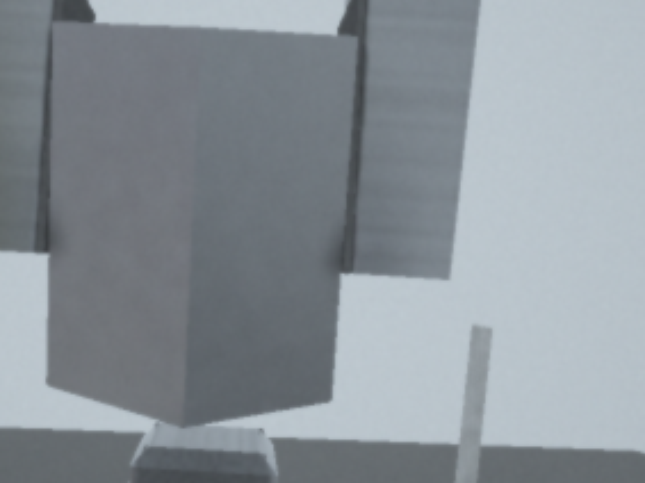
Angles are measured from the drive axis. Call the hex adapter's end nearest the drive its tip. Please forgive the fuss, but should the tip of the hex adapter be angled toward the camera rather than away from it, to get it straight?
Yes
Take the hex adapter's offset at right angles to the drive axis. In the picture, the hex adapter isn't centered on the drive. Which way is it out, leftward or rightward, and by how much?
Leftward, 2 mm
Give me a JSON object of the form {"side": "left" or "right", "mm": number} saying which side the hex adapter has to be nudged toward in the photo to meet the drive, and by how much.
{"side": "right", "mm": 2}
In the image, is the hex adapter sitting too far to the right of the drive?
No
